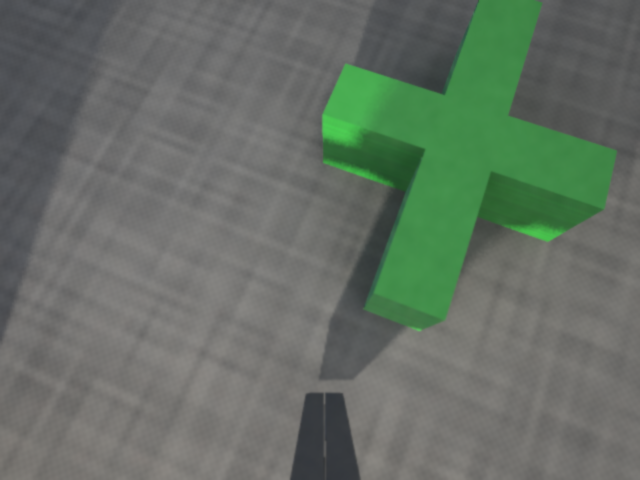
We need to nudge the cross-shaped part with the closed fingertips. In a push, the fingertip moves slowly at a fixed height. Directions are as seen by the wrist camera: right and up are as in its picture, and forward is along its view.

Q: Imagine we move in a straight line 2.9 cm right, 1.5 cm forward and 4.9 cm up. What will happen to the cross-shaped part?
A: It slides along with almost no turn.
